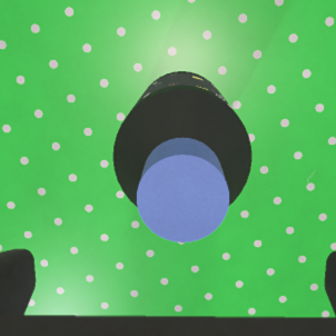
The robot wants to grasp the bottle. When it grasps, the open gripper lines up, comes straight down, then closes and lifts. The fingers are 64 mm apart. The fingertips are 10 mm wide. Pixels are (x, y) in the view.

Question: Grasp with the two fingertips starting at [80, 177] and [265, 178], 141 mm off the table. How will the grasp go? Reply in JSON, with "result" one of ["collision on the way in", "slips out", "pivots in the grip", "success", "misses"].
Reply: {"result": "success"}
